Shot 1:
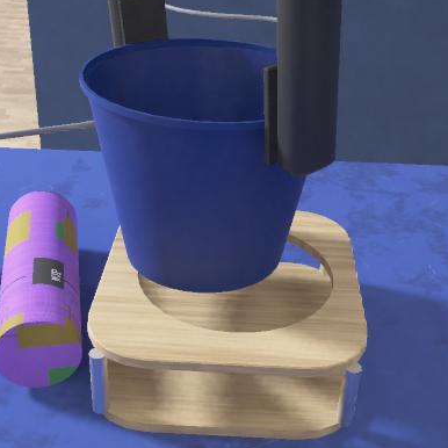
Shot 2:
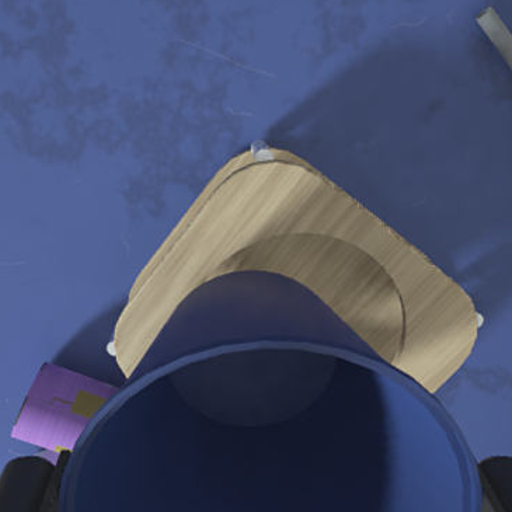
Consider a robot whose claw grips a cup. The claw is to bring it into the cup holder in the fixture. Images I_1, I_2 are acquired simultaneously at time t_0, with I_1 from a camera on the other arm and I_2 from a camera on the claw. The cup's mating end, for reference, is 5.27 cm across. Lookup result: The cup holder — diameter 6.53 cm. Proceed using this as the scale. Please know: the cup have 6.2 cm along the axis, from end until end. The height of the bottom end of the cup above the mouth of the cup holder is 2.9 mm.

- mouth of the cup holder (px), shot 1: [236, 271]
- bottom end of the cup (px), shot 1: [204, 248]
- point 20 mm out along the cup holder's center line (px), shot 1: [239, 219]
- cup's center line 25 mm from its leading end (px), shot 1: [207, 183]
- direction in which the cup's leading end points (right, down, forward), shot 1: [-0.07, 0.86, 0.50]
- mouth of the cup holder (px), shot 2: [296, 336]
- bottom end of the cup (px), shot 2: [250, 352]
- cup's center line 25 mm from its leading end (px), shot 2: [256, 404]
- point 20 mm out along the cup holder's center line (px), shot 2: [307, 374]
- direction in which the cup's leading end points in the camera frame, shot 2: [0.00, -0.31, 0.95]
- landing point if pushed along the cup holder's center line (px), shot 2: [250, 347]
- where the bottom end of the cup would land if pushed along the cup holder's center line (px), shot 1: [204, 255]
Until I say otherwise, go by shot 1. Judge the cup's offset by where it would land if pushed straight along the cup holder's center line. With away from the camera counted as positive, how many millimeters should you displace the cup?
-9.1 mm
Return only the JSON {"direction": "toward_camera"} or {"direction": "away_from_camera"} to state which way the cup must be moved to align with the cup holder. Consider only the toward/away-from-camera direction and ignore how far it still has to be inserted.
{"direction": "toward_camera"}
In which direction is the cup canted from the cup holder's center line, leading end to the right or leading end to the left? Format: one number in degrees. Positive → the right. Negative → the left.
0
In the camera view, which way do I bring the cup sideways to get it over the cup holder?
To the right
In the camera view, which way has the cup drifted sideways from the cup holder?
To the left
